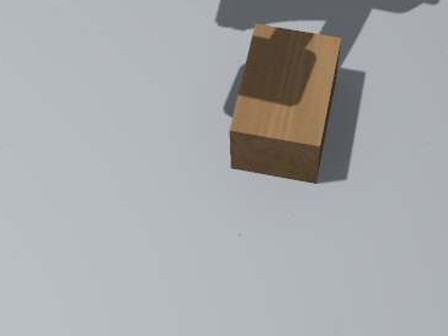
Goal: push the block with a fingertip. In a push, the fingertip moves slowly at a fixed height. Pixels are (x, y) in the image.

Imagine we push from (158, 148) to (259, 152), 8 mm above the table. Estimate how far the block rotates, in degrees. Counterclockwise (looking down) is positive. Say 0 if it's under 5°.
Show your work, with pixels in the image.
In the image, it goes mostly right.
The center of mass is at (285, 103). Projected to the push's height, it's at (285, 115).
The push's line passes below the center of mass.
Pushing right, below the center of mass, turns it counterclockwise.
Answer: 23
